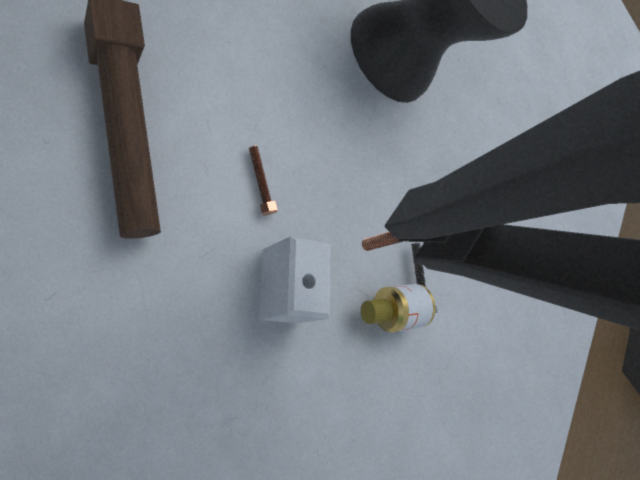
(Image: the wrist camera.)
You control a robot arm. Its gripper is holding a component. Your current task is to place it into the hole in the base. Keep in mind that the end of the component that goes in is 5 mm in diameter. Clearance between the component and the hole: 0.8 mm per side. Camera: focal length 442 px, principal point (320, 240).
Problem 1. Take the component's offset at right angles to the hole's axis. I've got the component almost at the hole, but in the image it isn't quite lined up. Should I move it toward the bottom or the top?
bottom

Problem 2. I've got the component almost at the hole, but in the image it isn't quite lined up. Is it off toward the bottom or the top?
top

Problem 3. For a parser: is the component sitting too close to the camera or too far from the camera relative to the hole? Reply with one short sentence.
It is too far from the camera.
